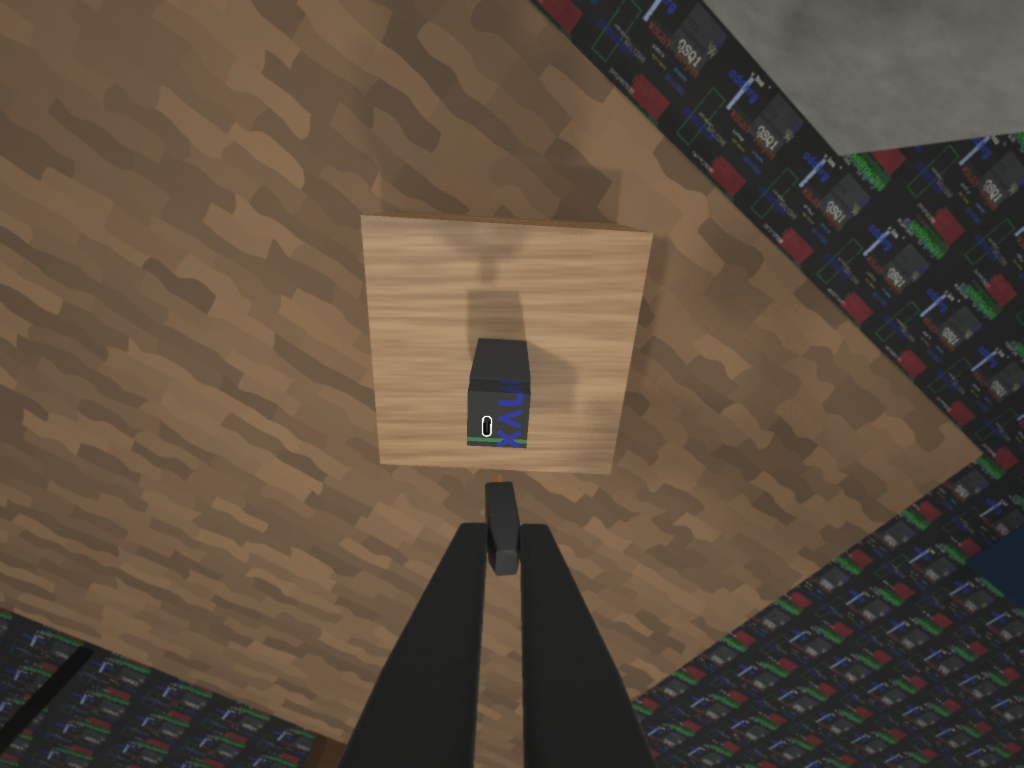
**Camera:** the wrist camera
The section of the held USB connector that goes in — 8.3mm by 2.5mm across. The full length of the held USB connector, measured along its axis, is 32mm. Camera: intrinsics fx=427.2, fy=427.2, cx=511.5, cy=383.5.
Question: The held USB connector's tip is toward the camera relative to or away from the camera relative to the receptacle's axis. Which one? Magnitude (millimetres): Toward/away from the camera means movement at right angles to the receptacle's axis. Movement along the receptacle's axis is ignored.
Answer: toward, 4.9 mm

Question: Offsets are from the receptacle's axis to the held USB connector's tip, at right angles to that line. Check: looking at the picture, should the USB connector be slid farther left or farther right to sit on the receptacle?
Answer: Farther left

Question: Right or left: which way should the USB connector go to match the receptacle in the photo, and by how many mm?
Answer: Left, 5.1 mm

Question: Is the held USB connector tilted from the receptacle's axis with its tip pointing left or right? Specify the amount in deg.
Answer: left, 6°

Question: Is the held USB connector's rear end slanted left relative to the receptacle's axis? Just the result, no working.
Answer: no

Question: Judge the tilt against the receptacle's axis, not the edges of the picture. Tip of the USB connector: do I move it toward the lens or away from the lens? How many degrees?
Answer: Toward the lens, 2°

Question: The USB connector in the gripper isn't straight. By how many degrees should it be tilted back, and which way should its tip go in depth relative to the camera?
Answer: 2°, tip toward the camera
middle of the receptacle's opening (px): (486, 426)
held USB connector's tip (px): (496, 484)
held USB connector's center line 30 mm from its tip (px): (505, 555)
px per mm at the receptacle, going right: 2.4
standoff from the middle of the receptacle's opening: 45.1 mm
